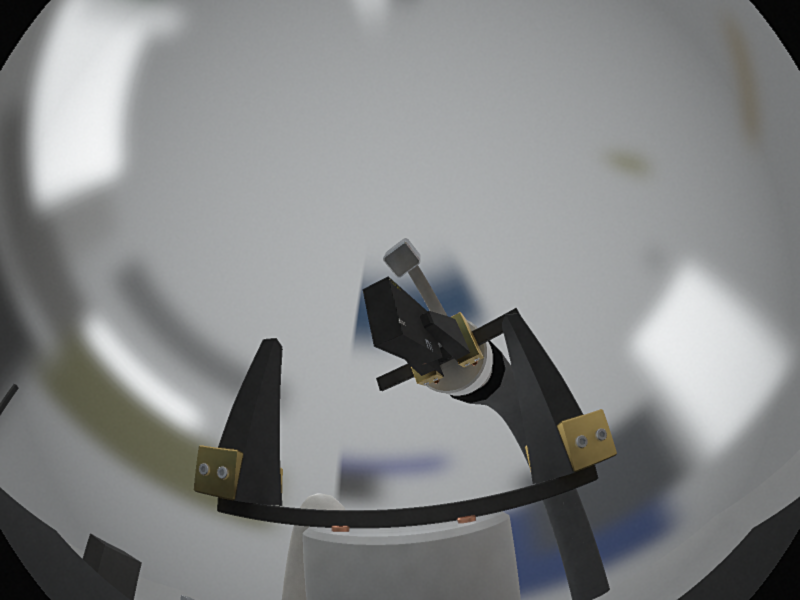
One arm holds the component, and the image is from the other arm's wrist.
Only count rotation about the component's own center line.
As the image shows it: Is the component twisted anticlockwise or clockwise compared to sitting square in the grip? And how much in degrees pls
5° clockwise
